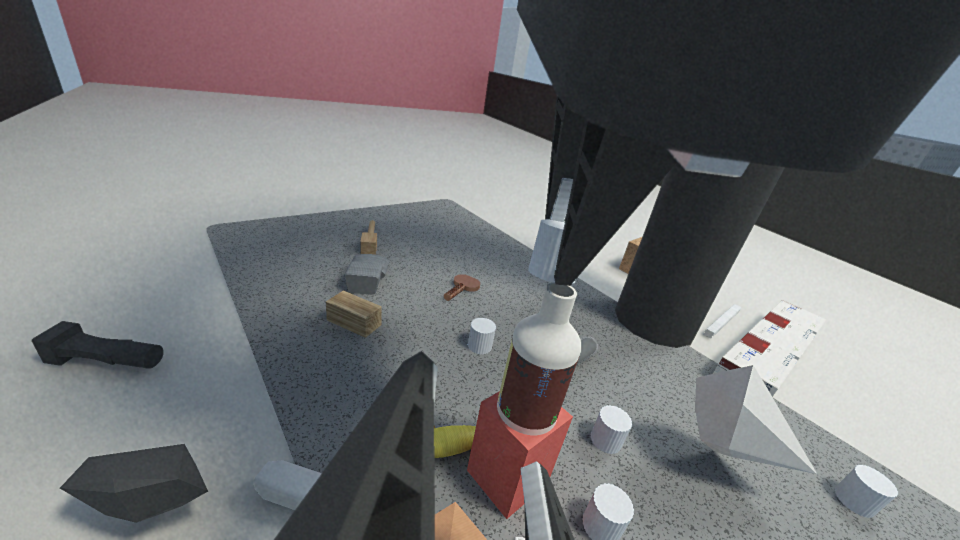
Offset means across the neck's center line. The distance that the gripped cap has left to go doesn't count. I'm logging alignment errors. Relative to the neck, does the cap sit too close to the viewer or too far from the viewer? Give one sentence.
It sits too far from the viewer.
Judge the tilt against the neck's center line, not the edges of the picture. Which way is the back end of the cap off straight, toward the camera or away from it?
Away from the camera, by 12°.
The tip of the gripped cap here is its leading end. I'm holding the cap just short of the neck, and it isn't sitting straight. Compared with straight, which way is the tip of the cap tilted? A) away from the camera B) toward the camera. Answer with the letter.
B
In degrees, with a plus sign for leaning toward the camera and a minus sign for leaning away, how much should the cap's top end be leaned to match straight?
+12°
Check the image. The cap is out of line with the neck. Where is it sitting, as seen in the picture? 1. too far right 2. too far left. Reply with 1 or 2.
2
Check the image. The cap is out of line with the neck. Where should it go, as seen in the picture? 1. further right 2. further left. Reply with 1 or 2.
1
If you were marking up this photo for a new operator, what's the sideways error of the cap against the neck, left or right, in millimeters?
Left, 5 mm
